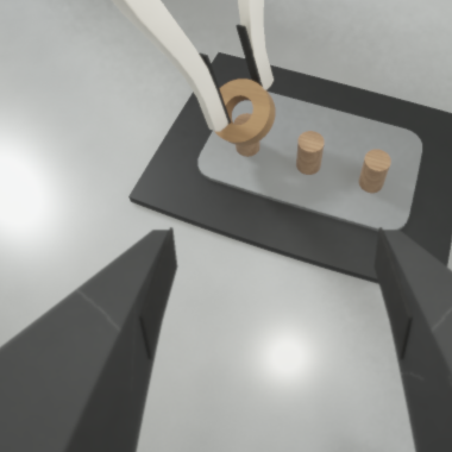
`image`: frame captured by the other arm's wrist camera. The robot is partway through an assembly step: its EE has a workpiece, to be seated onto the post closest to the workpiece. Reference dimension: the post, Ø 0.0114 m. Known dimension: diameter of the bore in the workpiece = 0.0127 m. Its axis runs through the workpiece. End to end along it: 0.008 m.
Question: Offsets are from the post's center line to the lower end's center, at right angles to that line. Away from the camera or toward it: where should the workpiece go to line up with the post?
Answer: Away from it
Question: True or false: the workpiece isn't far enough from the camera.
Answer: True
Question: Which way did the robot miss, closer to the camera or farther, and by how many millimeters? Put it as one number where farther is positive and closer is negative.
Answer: -2 mm
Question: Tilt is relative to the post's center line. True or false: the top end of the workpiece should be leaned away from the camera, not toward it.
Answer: True
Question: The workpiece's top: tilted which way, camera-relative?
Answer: Toward the camera.
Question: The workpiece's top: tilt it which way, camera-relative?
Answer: Away from the camera.
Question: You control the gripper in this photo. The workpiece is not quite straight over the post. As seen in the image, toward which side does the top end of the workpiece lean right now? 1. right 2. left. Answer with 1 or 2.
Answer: 2
